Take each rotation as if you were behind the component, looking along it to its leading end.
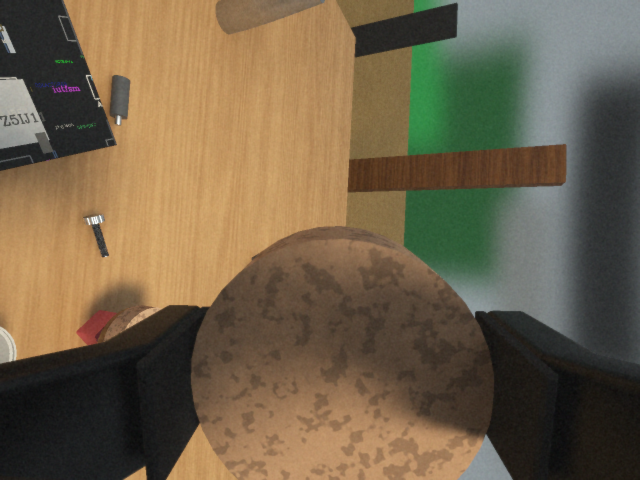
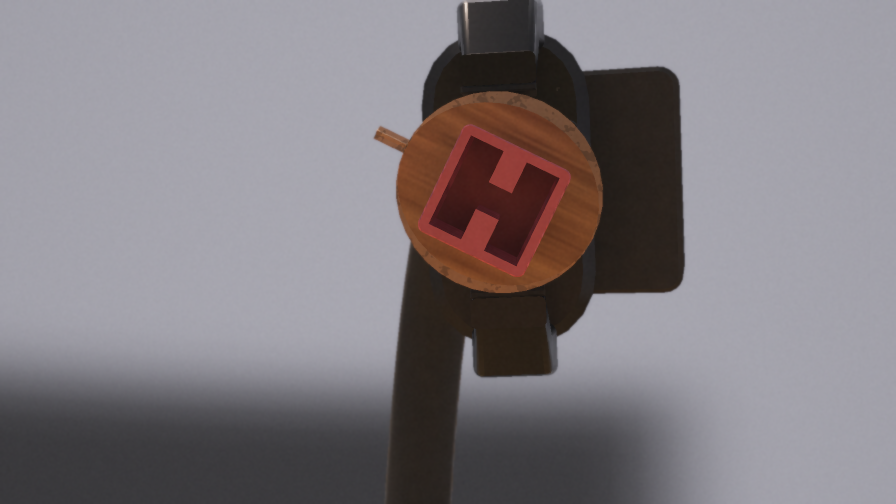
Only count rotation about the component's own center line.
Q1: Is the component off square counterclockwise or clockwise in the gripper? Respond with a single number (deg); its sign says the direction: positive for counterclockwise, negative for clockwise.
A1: +28
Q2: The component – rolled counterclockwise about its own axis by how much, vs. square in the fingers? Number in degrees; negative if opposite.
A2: +28
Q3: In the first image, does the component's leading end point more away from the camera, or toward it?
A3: Away
